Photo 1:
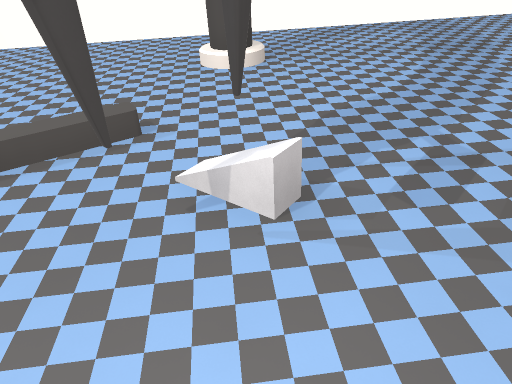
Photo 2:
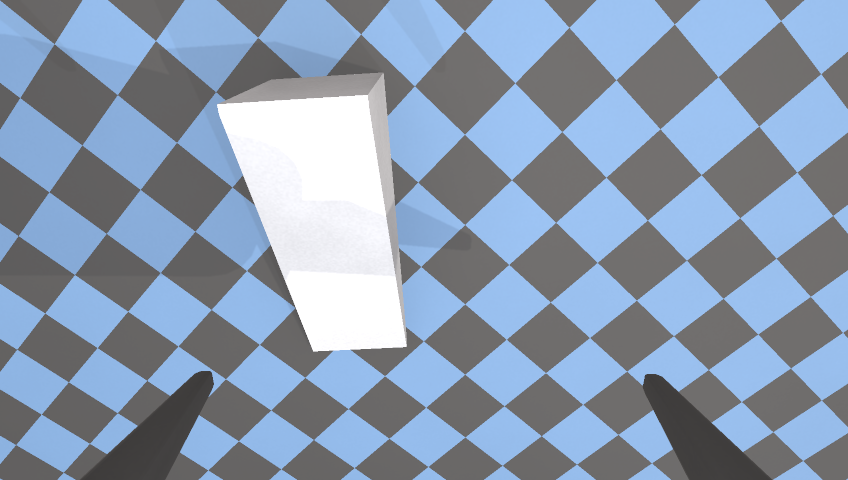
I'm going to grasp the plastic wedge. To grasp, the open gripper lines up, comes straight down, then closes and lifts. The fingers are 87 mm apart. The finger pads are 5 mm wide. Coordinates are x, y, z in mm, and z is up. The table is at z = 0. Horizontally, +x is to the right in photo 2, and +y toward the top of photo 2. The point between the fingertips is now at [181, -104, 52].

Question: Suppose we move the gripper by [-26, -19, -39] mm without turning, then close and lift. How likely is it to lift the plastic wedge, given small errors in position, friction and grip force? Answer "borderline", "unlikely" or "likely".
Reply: unlikely
